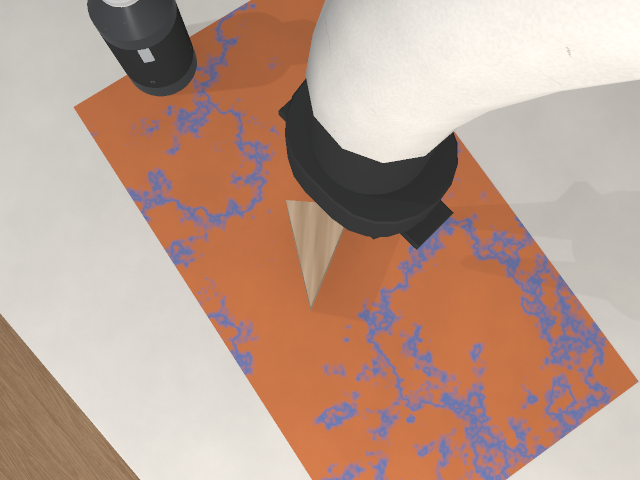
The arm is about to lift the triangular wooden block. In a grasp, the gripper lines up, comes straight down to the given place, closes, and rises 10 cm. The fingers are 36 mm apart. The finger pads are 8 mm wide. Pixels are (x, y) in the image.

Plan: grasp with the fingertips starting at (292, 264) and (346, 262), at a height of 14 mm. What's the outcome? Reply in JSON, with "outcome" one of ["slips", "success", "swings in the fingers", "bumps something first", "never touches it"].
{"outcome": "success"}
